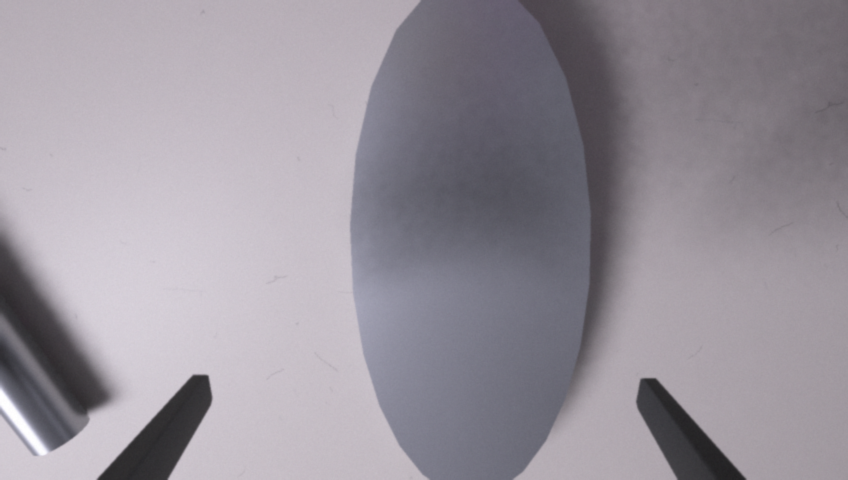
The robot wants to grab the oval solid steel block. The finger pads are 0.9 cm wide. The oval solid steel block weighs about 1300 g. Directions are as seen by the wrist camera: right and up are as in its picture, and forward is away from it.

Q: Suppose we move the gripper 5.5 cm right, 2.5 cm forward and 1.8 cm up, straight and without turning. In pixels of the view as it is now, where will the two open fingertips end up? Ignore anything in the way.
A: (433, 299) and (787, 302)

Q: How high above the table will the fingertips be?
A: 2.4 cm

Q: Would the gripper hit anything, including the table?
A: No

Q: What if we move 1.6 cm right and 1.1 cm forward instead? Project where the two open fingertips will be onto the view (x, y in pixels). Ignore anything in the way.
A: (287, 374) and (678, 377)

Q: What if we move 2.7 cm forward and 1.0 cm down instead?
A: (249, 393) and (599, 396)
